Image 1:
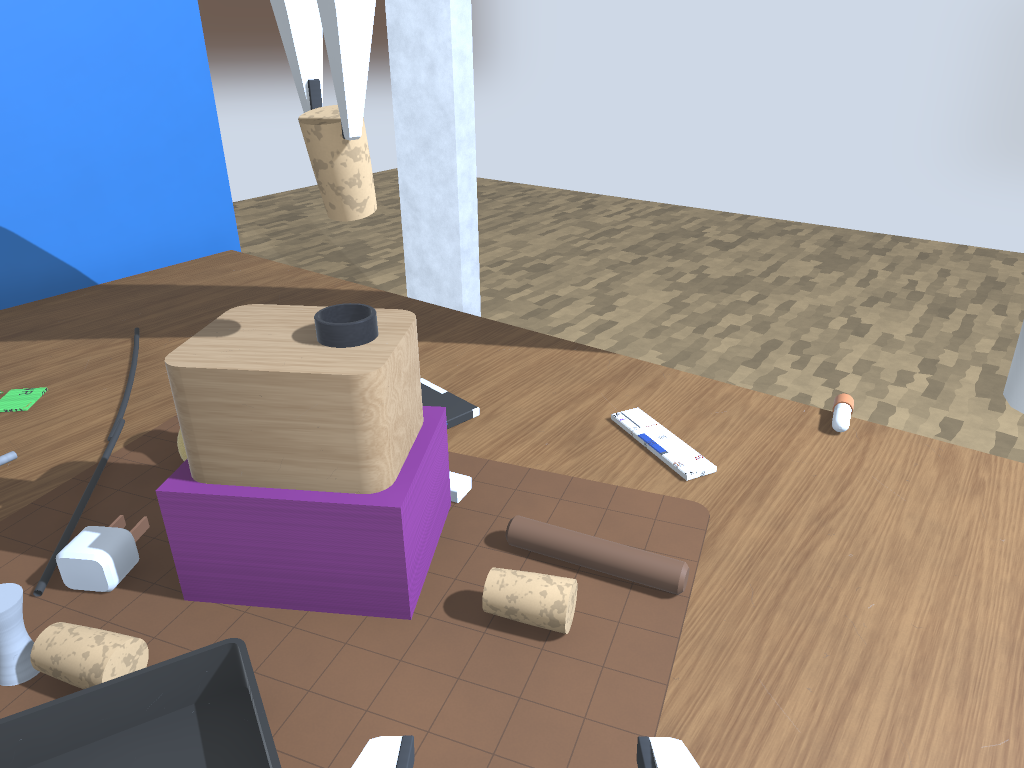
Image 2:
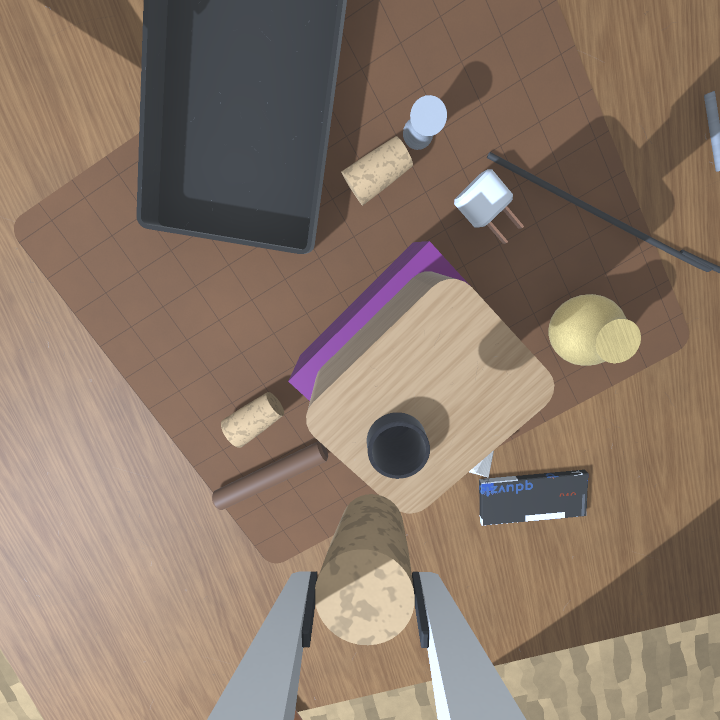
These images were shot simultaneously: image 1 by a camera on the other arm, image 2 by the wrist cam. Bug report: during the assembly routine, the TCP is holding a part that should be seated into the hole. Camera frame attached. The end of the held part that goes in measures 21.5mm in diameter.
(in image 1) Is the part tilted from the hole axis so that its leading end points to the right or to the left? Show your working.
Leading end at [352, 210]
30 mm back along its center line: [334, 133]
If it were straight, that would be at [343, 129]
The difference has a component of 9.8 px to the left
At about 2.8 px/mm, that's 9.8 / 2.8 = 3.5 mm
Its rear end leans asin(3.5 / 30) = 7° that way, so its leading end points to the right
=> right

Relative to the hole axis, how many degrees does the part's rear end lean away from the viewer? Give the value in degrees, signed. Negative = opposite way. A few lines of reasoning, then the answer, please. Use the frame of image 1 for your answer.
If it were straight, the part would be seen about 77° from end-on
It's seen about 68° from end-on
Its rear end leans 77 - 68 = 9° toward the viewer, so its leading end points away from the viewer
=> -9

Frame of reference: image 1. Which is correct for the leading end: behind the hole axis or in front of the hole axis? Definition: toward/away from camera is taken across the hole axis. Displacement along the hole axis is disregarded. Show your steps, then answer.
Image 1: leading end at [352, 210], hole at [345, 313]
Image 2: leading end at [372, 523], hole at [399, 451]
Let g be the gap along the axis, d the offset away from image 1's camera, and s the offset to the right in image 1
s ≈ 7.2 mm
In image 1 it looks 39.1 mm out along the axis: 0.94 g + 0.34 d = 39.1
In image 2 it looks -13.4 mm across the axis (right is positive): 0.78 d - 0.62 s = -13.4
Solving: g = 45.7 mm, d = -11.5 mm
=> in front
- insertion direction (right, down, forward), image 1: [0.01, 0.90, 0.43]
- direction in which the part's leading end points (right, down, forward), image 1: [0.08, 0.80, 0.59]
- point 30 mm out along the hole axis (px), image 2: [408, 490]
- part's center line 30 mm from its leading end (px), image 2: [366, 580]
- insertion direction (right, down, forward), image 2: [-0.02, -0.25, 0.97]
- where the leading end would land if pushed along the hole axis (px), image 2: [366, 455]
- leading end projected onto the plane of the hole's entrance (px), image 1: [363, 321]
